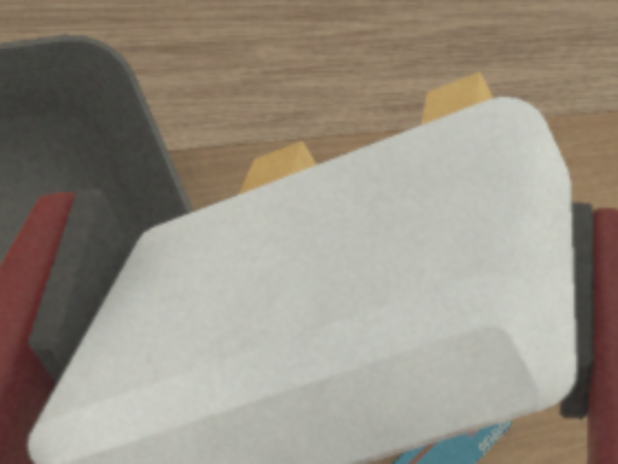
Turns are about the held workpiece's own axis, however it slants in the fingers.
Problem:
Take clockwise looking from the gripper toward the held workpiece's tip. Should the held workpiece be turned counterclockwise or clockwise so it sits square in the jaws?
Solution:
clockwise
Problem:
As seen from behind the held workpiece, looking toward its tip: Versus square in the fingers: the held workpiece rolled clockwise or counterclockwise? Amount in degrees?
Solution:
counterclockwise, 24 degrees
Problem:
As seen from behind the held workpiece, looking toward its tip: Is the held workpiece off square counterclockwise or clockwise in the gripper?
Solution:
counterclockwise
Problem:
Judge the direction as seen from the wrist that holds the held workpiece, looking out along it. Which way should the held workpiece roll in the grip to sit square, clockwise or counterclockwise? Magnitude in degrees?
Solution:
clockwise, 24 degrees
